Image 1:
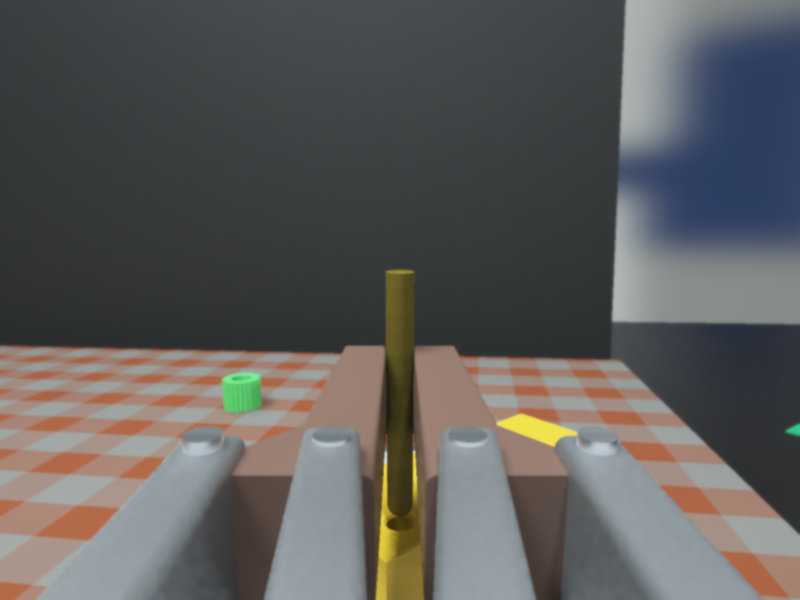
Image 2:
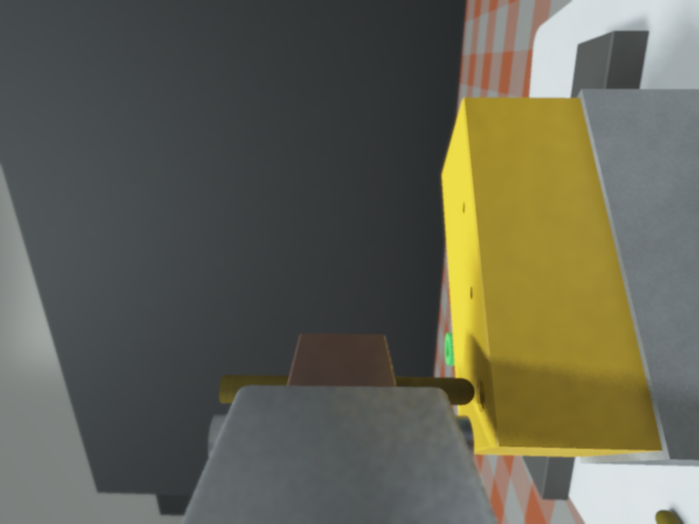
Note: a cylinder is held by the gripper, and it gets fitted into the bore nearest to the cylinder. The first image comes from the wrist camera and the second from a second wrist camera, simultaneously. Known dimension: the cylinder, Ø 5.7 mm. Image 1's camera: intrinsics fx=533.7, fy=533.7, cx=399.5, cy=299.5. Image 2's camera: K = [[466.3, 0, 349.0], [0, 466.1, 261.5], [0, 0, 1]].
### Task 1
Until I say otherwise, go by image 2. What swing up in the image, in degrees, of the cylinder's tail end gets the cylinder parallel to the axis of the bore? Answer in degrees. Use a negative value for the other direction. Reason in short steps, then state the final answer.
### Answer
Leading end at [474, 391]
50 mm back along its center line: [239, 388]
If it were straight, that would be at [241, 386]
The difference has a component of 2.5 px down in the image
At about 4.84 px/mm, that's 2.5 / 4.84 = 0.5 mm
Its tail end leans asin(0.5 / 50) = 1° that way, so its leading end points up in the image
So: 1
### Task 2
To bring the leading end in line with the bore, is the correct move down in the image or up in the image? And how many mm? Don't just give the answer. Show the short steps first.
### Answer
Leading end at [474, 391], bore at [480, 394]
Gap along the axis ≈ 1.1 mm
Pushed straight in, it lands at [479, 391]
Its miss has a component of 2.9 px up in the image
Scale that way ≈ 4.9 px/mm
Offset = 2.9 / 4.9 = 0.6 mm
So: 0.6 mm down
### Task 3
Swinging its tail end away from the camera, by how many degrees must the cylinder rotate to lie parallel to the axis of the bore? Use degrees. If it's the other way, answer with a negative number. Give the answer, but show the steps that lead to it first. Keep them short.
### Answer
If it were straight, the cylinder would be seen about 77° from end-on
It's seen about 75° from end-on
Its tail end leans 77 - 75 = 2° toward the camera, so its leading end points away from the camera
So: 2
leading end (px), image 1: [400, 514]
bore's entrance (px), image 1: [399, 521]
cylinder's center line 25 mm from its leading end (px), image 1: [400, 406]
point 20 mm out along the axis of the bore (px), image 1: [398, 433]
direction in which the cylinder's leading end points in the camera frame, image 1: [0.00, 0.98, 0.18]
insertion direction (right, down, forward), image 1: [0.01, 0.99, 0.14]
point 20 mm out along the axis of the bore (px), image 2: [385, 392]
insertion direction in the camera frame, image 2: [1.00, 0.01, -0.03]
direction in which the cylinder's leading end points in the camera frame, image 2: [1.00, 0.02, 0.01]
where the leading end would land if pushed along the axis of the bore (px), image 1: [400, 518]
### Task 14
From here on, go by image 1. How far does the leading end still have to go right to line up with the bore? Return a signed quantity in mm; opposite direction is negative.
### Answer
0.0
